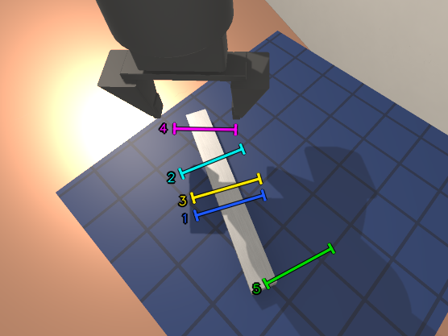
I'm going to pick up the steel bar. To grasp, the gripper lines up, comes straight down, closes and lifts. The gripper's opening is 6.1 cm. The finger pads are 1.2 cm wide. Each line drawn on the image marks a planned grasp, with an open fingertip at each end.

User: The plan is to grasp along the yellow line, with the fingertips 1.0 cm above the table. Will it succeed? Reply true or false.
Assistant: true
